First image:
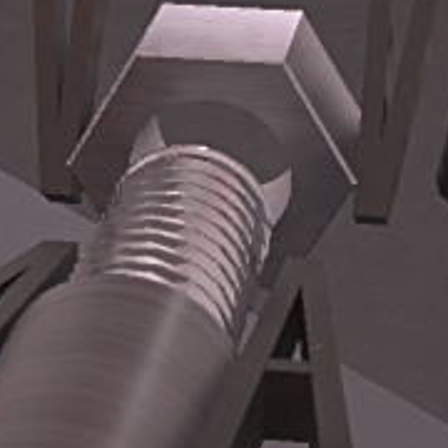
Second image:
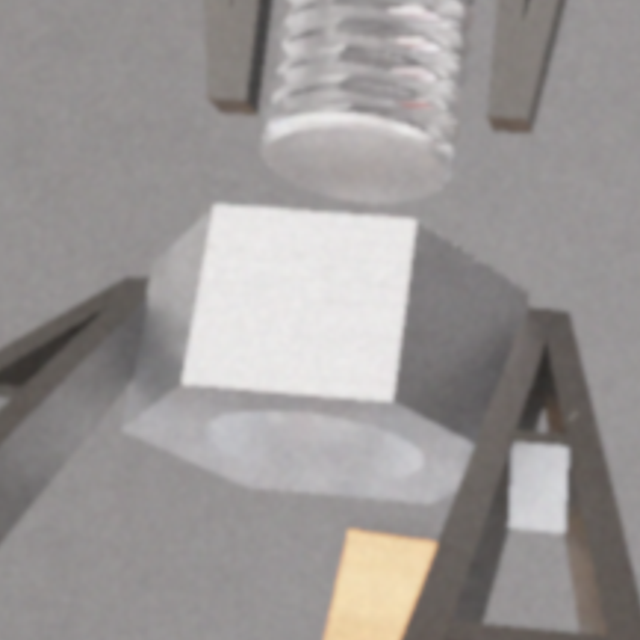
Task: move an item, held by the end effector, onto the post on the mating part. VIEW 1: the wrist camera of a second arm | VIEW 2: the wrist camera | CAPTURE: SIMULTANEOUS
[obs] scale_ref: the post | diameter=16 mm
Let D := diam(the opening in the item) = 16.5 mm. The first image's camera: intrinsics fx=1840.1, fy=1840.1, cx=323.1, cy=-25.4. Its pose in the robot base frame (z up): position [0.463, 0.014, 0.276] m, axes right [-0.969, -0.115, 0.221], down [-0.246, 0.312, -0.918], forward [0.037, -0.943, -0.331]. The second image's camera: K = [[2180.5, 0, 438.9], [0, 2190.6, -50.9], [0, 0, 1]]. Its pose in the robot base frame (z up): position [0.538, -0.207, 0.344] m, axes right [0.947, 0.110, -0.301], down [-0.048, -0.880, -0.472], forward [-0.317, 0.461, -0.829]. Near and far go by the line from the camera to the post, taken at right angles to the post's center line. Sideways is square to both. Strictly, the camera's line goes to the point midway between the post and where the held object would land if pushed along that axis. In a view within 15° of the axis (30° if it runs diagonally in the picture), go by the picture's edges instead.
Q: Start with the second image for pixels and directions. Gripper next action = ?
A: It's lined up and straight, so push it straight on.
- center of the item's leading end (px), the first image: (209, 174)
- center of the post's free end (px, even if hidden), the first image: (193, 216)
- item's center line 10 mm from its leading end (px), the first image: (226, 133)
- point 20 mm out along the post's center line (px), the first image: (228, 129)
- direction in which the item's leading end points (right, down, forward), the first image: [-0.12, 0.34, -0.93]
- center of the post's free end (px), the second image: (355, 166)
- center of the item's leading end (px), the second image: (339, 274)
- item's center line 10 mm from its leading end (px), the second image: (320, 399)
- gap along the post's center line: 9.1 mm
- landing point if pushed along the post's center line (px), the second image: (355, 166)
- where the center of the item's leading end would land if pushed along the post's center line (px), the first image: (193, 216)

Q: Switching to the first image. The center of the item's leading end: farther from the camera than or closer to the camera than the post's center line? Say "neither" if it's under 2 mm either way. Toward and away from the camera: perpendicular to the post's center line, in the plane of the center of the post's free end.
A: neither
